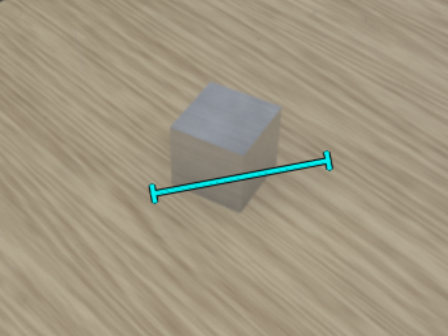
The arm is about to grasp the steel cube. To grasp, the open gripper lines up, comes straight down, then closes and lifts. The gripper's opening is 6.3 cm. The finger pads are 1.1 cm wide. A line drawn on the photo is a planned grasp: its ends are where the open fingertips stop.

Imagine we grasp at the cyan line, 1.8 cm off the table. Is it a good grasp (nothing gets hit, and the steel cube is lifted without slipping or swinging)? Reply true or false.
false
